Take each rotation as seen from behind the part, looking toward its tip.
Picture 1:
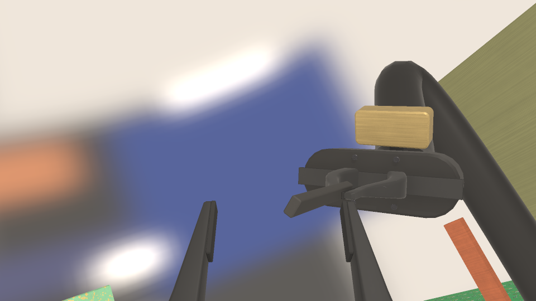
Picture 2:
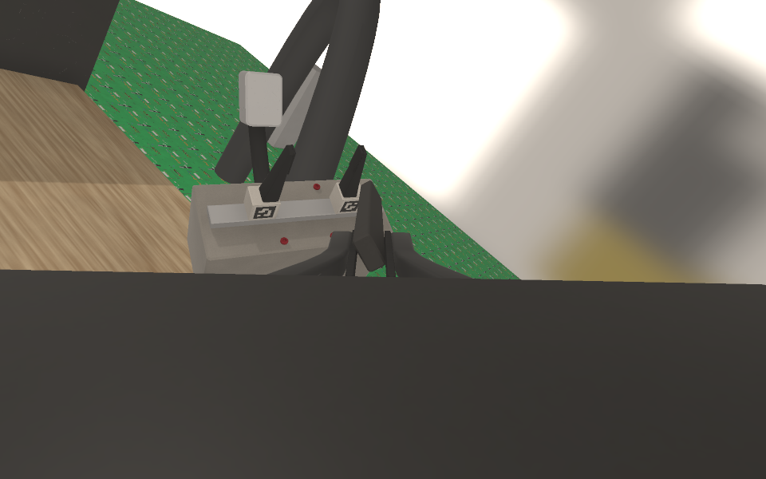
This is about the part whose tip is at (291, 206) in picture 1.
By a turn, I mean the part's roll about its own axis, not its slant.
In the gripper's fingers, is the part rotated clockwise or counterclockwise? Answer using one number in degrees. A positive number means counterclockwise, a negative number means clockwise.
+29
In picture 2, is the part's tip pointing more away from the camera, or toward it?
Away
